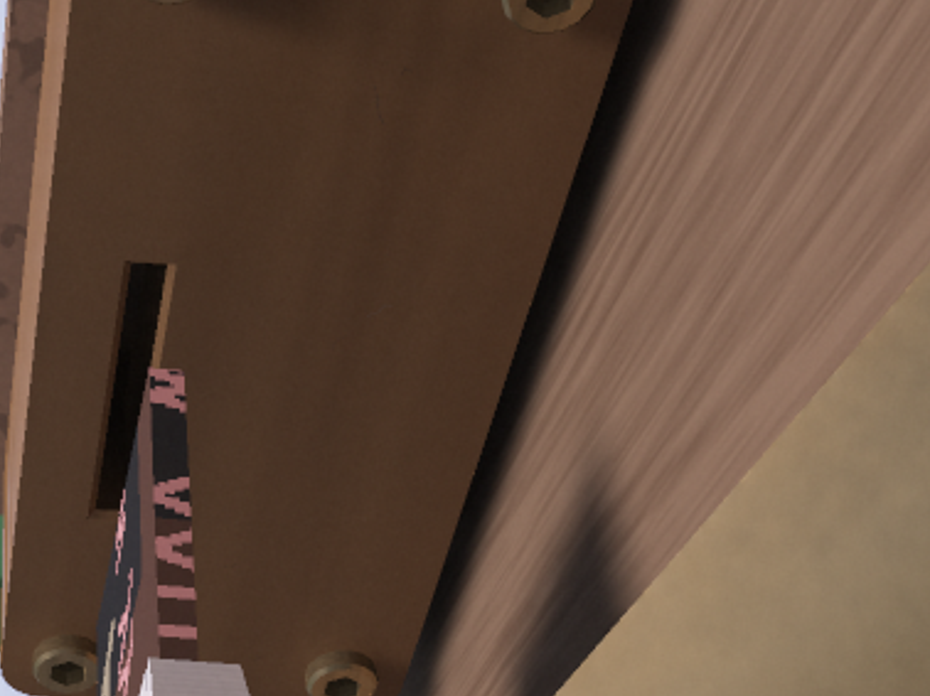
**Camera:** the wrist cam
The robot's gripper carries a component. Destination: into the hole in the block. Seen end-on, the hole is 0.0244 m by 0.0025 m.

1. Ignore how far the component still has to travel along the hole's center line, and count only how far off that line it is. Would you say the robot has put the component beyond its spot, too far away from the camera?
No

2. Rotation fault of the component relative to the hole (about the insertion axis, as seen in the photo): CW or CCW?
CW

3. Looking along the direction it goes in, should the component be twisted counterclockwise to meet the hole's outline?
Yes.
